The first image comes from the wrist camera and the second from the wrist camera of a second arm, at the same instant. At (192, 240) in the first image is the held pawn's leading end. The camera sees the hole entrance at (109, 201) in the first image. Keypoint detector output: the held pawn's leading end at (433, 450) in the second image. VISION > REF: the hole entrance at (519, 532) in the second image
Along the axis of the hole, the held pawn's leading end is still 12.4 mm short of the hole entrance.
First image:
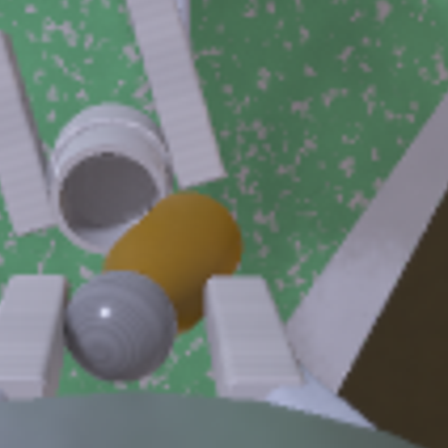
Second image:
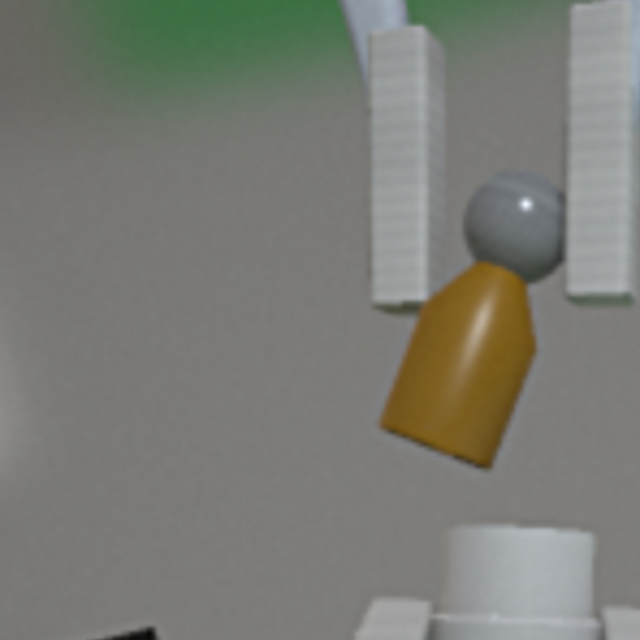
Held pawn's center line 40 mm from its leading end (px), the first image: (106, 342)
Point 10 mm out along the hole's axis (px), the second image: (522, 463)
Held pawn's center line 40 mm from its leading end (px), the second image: (531, 194)
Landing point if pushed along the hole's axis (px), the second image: (430, 532)
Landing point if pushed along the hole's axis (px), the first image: (189, 216)

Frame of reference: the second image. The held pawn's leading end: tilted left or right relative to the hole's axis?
Left

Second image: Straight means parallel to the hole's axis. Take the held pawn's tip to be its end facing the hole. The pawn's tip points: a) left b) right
a

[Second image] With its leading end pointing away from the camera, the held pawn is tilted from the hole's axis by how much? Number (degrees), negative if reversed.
7

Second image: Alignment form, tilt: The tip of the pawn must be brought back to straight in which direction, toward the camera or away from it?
The tip must be brought back 7° toward the camera.

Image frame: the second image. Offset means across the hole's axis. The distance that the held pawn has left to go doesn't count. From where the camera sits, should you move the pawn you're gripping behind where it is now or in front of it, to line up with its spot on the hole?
In front

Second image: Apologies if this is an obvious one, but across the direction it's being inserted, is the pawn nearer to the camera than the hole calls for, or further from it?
further

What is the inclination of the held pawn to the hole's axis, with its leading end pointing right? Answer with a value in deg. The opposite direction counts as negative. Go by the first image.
20

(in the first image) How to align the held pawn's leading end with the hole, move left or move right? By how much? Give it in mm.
Left, 14.7 mm

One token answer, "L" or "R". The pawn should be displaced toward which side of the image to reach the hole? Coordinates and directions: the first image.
L
